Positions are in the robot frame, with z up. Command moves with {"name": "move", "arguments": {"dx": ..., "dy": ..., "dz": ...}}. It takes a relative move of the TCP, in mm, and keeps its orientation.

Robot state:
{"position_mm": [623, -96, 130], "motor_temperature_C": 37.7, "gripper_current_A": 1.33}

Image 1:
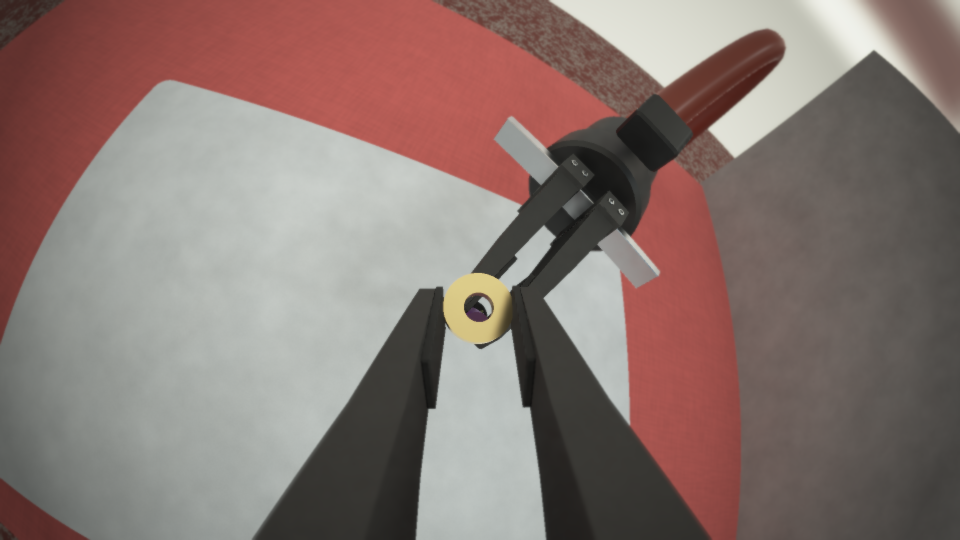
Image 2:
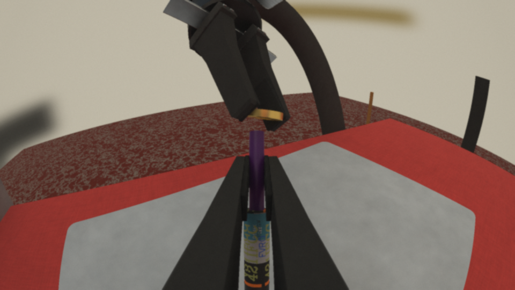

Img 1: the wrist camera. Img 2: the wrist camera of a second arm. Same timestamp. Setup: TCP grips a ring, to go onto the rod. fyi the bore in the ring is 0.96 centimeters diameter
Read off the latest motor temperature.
37.7 C
